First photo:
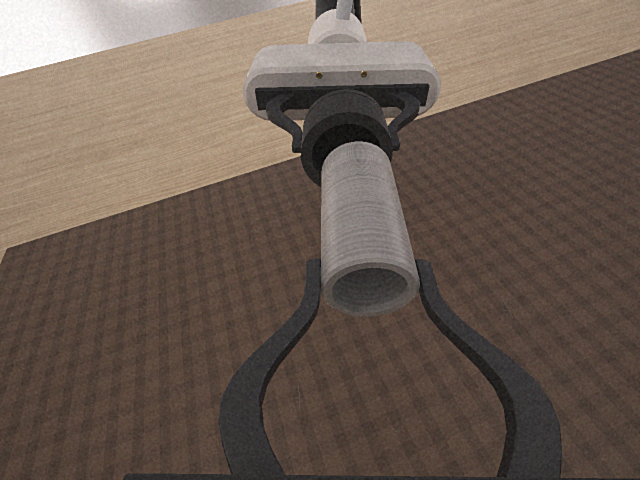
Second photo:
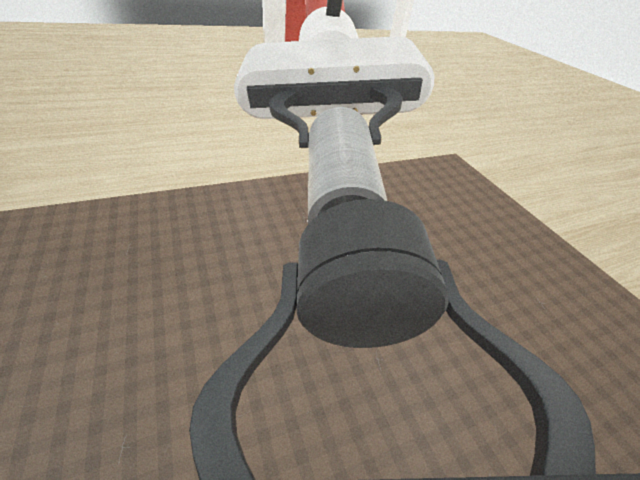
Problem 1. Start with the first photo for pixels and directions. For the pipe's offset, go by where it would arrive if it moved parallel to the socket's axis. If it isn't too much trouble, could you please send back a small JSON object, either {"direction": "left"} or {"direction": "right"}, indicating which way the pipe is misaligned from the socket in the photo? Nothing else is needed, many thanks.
{"direction": "right"}

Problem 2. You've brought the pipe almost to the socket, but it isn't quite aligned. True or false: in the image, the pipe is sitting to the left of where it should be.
False
